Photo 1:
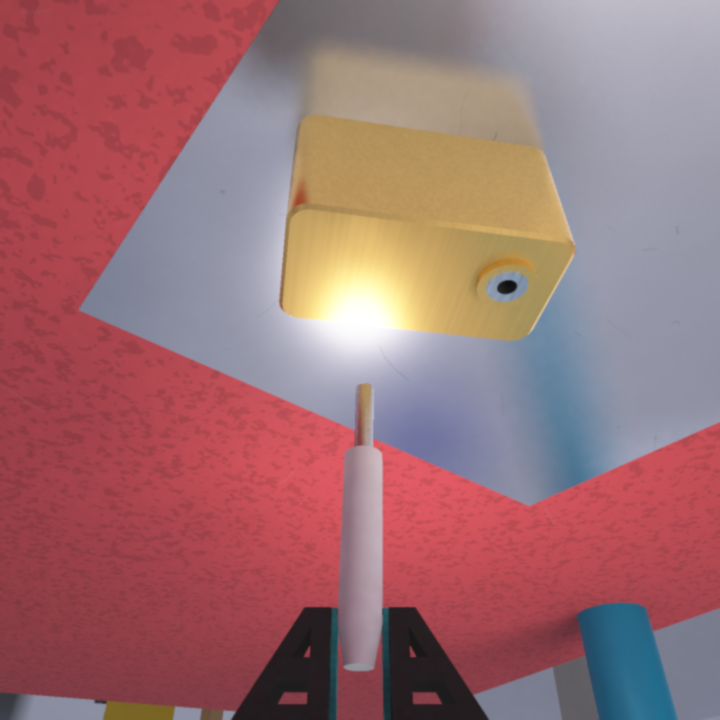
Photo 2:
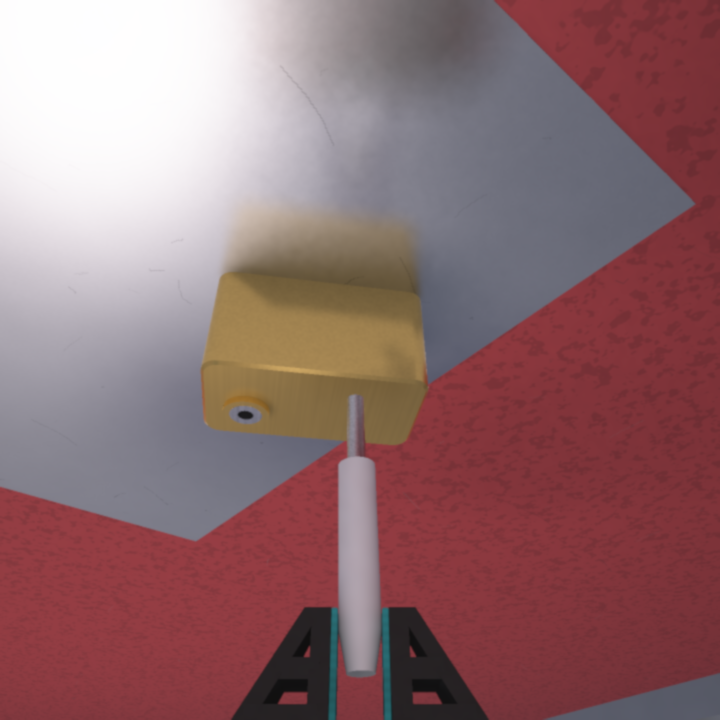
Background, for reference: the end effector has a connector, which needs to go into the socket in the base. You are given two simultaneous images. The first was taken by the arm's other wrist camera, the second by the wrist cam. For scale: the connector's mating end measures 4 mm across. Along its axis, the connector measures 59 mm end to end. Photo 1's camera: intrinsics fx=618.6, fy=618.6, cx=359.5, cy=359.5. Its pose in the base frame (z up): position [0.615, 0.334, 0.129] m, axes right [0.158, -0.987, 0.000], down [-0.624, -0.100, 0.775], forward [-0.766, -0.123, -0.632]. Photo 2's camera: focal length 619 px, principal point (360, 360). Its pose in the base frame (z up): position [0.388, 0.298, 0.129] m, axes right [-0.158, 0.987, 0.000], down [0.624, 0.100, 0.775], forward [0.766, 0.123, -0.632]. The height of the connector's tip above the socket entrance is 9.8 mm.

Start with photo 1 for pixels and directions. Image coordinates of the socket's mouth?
(507, 287)
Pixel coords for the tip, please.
(364, 386)
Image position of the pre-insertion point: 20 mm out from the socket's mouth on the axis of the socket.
(522, 361)
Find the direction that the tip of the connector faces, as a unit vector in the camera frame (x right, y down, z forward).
[0.02, -0.77, 0.63]
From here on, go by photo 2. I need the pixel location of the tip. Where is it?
(355, 397)
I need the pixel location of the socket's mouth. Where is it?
(245, 415)
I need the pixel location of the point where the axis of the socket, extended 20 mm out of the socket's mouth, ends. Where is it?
(236, 481)
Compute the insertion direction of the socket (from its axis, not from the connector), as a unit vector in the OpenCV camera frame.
[0.00, -0.78, 0.63]
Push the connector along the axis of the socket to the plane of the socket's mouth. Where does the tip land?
(355, 364)
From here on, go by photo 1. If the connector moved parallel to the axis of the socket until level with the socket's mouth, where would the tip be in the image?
(364, 353)
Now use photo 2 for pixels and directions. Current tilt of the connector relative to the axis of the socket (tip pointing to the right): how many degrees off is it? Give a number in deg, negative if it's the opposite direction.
-1.2
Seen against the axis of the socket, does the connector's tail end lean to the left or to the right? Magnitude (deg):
right, 1.2 deg
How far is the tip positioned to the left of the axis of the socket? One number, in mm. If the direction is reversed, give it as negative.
-26.9
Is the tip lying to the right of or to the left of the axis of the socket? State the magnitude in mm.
right, 26.9 mm
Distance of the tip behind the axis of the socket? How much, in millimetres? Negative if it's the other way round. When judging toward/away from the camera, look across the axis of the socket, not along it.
-25.2
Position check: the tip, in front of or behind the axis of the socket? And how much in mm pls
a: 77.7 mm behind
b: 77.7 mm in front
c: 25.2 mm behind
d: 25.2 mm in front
d
